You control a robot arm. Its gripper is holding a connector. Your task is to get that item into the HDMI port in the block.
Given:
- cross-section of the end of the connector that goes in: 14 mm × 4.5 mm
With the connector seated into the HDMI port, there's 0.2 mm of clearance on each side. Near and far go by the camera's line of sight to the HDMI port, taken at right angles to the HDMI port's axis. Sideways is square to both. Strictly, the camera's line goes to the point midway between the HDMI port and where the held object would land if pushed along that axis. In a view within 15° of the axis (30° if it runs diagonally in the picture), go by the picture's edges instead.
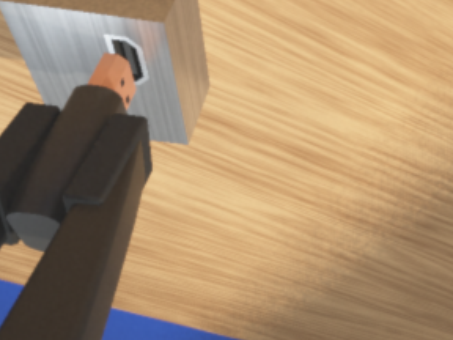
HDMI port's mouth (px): [128, 61]
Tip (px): [122, 73]
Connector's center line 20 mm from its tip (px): [80, 157]
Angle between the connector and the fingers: 12°
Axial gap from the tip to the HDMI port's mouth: 3.4 mm
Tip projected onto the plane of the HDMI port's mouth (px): [128, 61]

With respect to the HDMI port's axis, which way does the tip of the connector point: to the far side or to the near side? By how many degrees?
0°

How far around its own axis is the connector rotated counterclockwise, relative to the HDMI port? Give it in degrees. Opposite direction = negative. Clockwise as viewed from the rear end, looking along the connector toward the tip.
0

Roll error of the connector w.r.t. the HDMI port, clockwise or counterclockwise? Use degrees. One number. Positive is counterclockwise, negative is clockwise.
0

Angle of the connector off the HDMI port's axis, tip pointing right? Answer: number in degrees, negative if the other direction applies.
0
